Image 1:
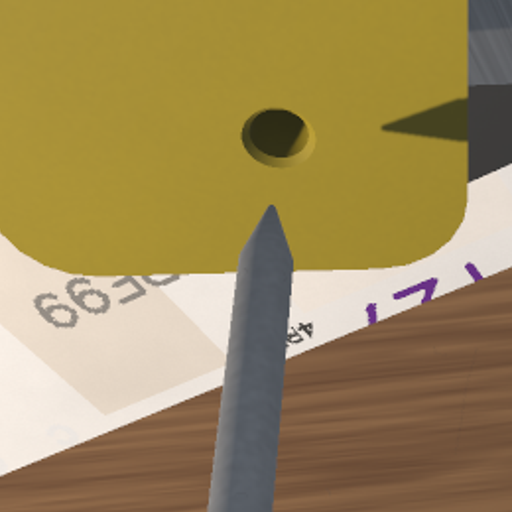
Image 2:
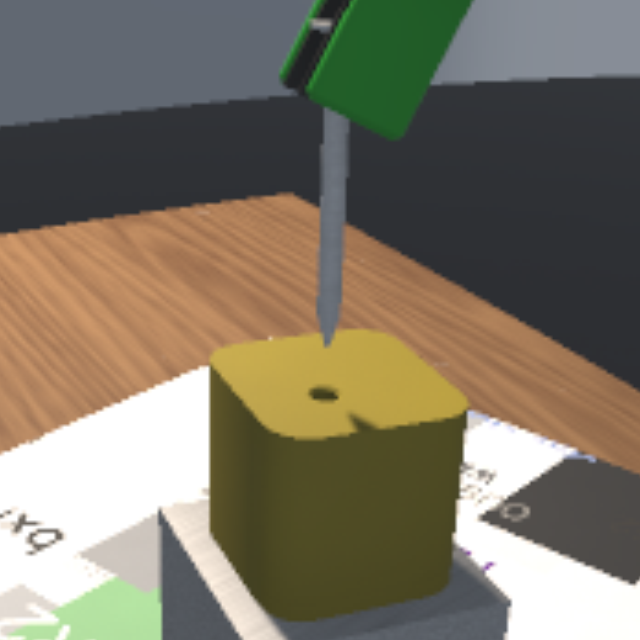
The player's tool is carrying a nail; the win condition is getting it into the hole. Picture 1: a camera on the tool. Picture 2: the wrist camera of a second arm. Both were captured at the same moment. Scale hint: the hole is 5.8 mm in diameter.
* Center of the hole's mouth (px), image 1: (278, 138)
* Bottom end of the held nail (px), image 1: (271, 207)
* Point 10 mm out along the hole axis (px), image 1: (271, 205)
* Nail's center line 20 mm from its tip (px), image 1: (255, 366)
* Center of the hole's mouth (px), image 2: (325, 393)
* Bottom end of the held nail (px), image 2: (327, 348)
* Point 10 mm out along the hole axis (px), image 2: (327, 349)
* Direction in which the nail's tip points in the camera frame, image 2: [-0.02, 0.86, 0.51]
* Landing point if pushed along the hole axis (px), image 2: (325, 393)
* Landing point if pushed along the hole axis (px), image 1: (278, 138)
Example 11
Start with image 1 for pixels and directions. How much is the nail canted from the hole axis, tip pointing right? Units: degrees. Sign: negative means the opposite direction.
0.2
